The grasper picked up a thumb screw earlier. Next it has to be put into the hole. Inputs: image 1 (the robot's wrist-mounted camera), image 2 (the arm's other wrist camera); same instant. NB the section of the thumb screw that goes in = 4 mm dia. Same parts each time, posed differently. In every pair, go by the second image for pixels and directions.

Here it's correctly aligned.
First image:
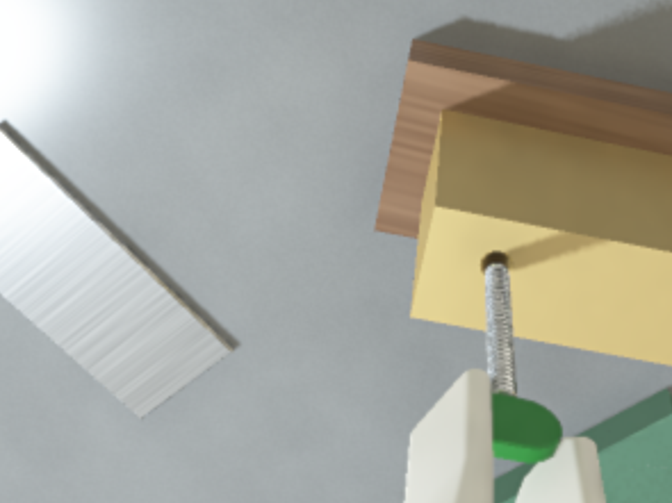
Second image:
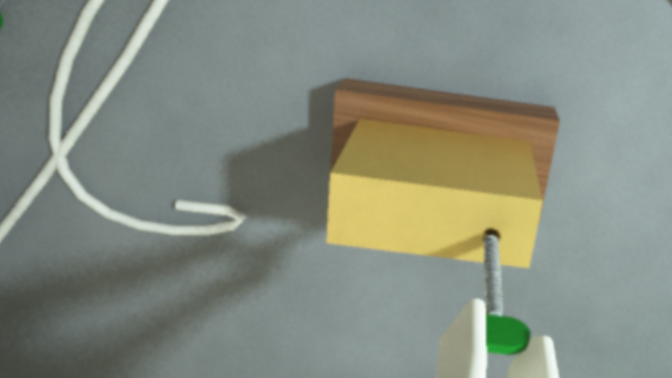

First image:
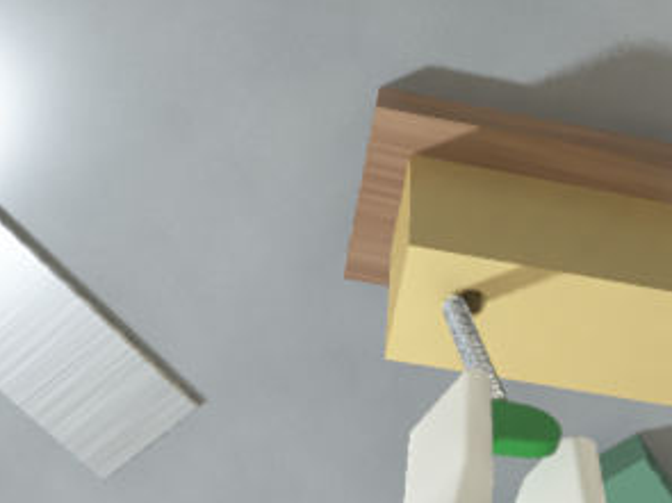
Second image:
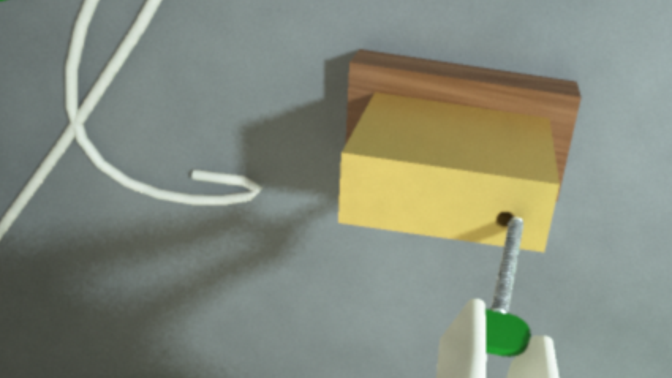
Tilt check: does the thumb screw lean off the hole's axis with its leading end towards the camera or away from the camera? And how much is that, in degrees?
towards, 4°
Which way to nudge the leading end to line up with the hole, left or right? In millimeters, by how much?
left, 3 mm
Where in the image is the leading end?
(516, 222)

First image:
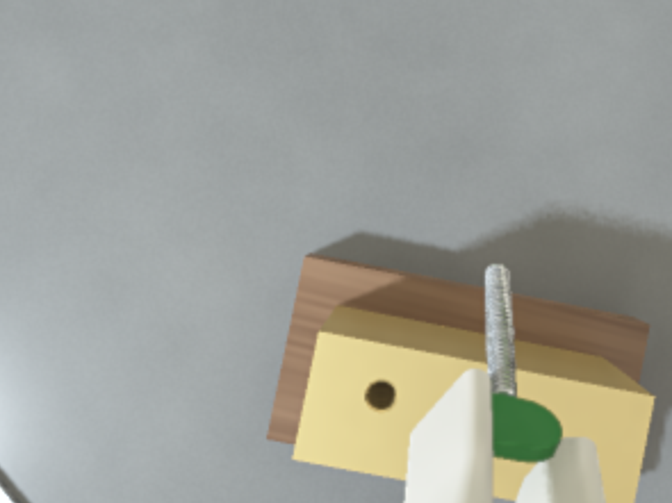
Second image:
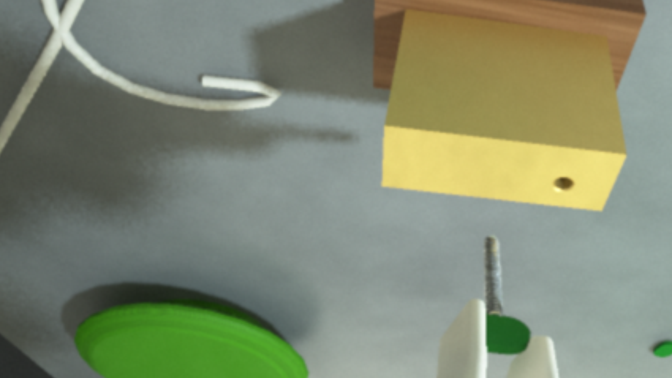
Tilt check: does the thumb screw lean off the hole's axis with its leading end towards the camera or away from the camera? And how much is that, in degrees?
away, 25°
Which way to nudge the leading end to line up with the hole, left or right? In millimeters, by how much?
right, 19 mm
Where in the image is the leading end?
(491, 241)

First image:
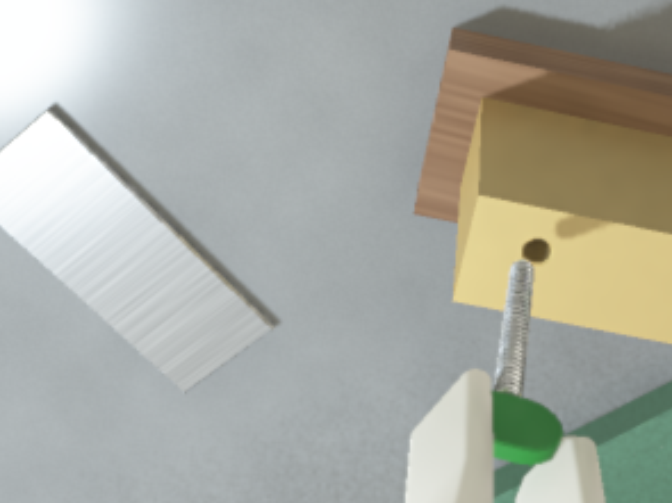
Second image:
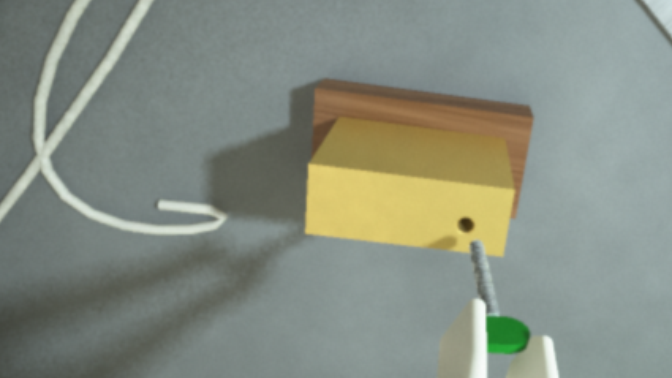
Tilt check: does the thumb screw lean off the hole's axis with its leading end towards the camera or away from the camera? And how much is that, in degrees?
0°
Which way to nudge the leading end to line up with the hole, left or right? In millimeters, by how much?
left, 3 mm
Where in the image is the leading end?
(476, 245)

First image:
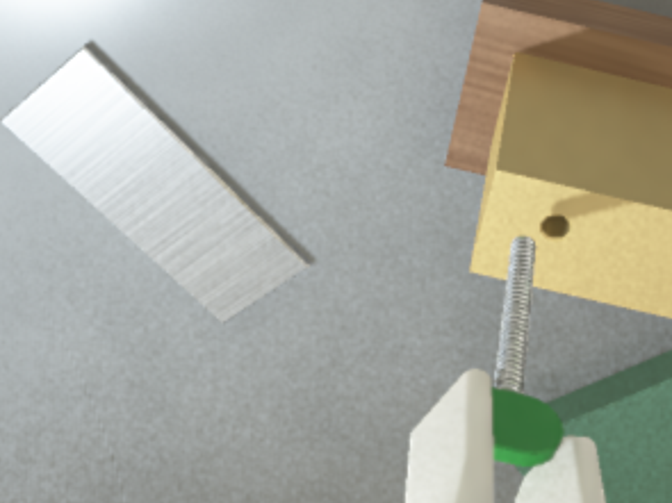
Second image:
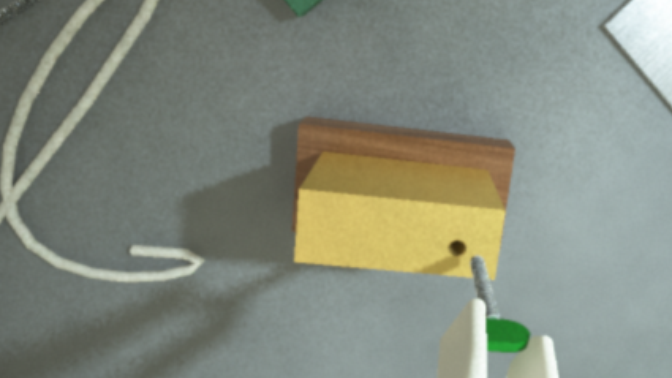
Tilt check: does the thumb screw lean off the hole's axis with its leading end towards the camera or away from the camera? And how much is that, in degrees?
0°
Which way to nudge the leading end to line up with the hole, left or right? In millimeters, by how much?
left, 5 mm
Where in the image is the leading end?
(477, 261)

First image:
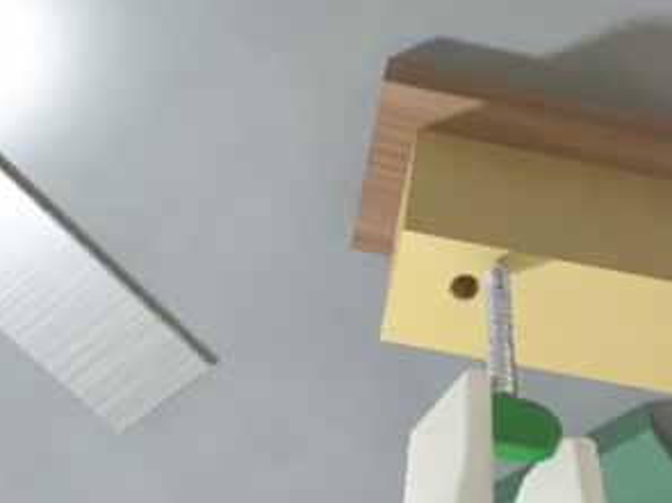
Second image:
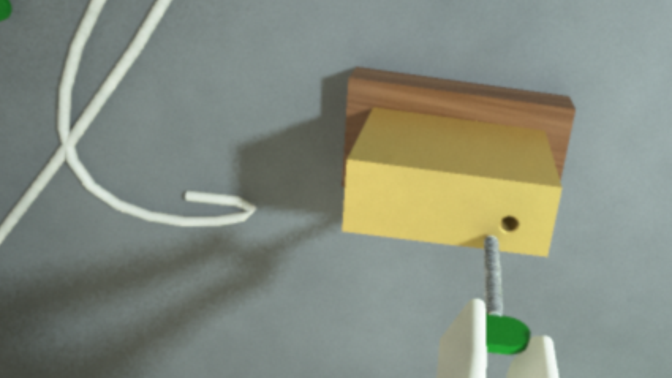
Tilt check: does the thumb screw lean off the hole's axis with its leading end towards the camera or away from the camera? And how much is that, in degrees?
0°
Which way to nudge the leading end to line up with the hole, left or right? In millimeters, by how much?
right, 5 mm
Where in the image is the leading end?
(491, 241)
